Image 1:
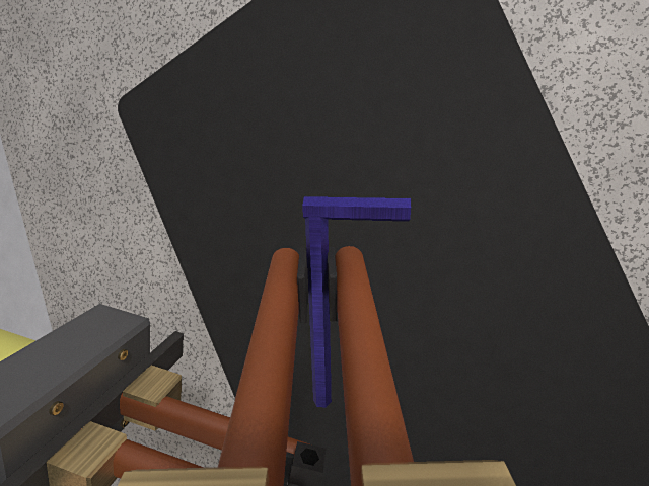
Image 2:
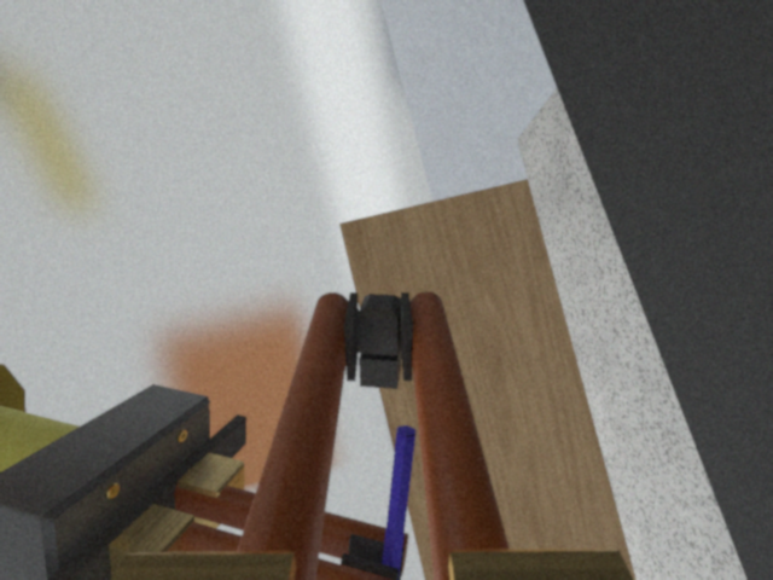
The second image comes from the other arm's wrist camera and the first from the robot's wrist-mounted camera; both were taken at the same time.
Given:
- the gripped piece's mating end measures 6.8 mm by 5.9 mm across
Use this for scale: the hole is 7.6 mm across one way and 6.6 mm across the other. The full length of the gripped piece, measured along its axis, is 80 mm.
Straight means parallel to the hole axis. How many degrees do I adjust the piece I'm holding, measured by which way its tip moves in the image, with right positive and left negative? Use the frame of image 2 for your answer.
-6°
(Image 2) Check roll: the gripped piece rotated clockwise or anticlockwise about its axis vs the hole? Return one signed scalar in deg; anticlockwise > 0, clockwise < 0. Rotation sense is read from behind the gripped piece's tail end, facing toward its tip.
-1
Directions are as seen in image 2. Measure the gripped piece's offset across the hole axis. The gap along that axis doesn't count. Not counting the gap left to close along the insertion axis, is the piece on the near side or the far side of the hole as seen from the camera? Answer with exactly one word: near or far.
near
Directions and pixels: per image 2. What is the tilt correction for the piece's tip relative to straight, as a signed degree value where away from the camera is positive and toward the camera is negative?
-12°
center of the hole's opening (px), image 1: (309, 456)
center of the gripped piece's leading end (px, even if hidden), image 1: (322, 401)
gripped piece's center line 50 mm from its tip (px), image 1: (318, 286)
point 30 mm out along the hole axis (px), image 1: (325, 395)
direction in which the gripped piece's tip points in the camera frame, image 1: [0.02, 0.91, 0.41]
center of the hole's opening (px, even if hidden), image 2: (381, 375)
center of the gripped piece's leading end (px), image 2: (406, 430)
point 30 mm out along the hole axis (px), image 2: (383, 452)
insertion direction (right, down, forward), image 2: [-0.01, -0.90, -0.44]
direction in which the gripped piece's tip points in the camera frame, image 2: [0.09, -0.96, -0.25]
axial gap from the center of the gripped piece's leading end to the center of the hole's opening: 20.0 mm
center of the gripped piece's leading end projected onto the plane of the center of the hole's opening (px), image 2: (407, 376)
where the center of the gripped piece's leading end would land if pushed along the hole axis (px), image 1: (312, 440)
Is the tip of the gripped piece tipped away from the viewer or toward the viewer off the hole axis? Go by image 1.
away
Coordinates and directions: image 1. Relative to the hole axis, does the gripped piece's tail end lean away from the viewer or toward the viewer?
toward
